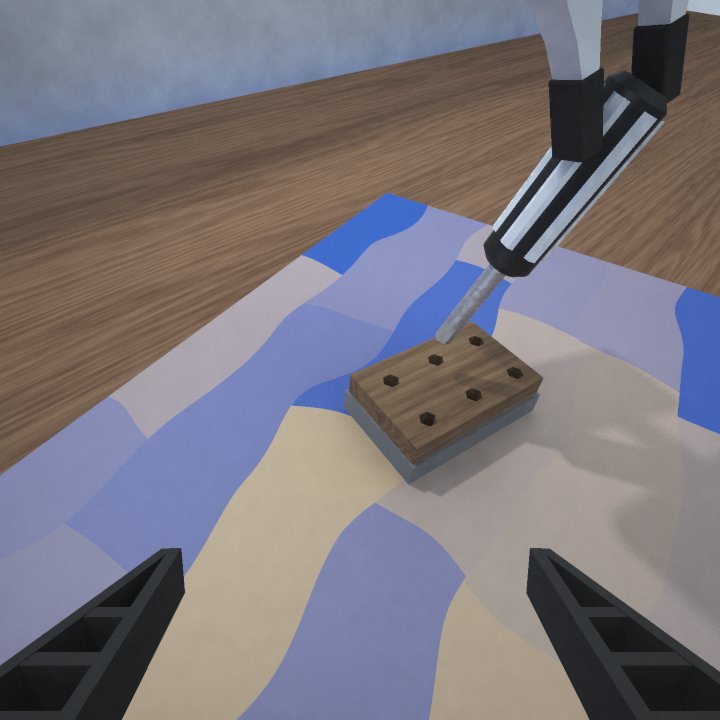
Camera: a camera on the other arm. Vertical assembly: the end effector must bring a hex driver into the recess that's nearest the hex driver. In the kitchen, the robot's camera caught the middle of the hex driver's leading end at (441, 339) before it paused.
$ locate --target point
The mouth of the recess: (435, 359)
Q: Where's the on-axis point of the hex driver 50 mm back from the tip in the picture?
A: (515, 247)

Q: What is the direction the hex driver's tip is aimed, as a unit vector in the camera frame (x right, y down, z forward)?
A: [-0.42, 0.64, 0.64]

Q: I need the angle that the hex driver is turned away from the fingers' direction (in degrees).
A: 43.2°

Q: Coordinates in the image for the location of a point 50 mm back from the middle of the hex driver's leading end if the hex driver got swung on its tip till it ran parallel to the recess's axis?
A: (466, 235)

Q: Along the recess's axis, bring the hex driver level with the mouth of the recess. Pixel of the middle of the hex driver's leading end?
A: (434, 369)

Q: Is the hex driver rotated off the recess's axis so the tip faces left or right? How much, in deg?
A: Left, 21.2°

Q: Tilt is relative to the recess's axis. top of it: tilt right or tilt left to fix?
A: left

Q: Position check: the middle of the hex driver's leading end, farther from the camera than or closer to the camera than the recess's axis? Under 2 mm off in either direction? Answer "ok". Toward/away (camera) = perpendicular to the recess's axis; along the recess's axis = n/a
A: Closer

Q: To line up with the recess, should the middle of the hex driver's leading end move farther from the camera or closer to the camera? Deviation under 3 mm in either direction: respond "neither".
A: Farther
